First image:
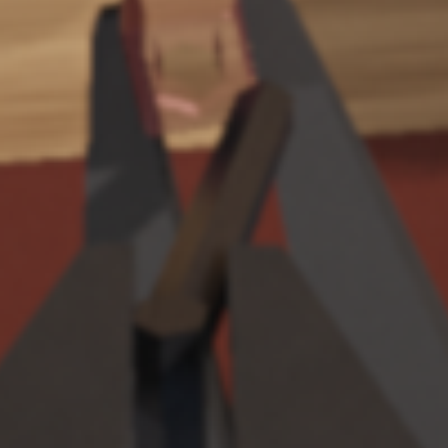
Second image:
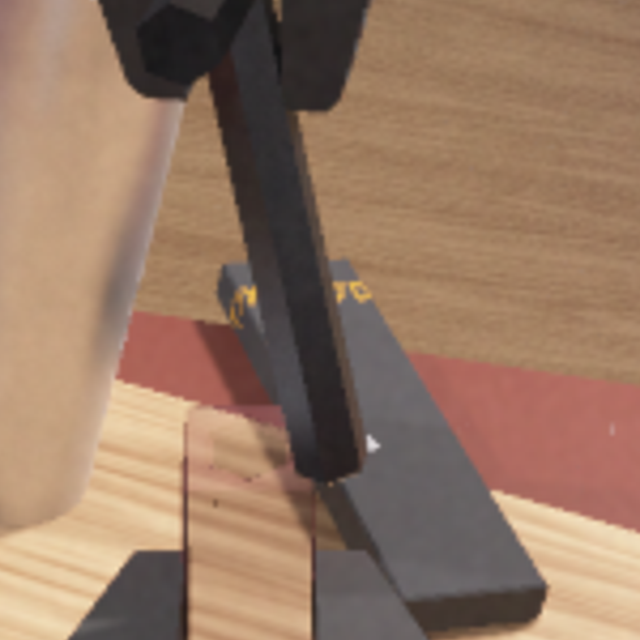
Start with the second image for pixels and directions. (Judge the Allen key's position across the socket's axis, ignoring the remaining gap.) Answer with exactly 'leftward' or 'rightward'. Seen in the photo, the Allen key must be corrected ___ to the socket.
leftward
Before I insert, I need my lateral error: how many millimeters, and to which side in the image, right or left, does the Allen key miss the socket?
6.8 mm, right
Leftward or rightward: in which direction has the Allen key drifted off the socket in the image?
Rightward
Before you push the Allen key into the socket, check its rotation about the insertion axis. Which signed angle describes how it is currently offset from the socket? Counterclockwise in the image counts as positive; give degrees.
-10.5°
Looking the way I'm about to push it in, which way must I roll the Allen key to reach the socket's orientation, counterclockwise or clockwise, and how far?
Counterclockwise, 10.5°.
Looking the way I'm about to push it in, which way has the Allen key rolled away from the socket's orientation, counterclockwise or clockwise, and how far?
Clockwise, 10.5°.
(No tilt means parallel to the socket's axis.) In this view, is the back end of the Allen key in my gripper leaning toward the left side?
Yes
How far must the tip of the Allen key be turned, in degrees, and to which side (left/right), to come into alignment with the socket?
11.3 degrees, left
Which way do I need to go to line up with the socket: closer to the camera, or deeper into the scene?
Deeper into the scene.
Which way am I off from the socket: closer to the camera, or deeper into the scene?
Closer to the camera.
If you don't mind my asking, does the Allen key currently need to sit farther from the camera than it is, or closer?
farther
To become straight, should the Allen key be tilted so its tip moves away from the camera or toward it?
It should be tilted so its tip moves away from the camera.
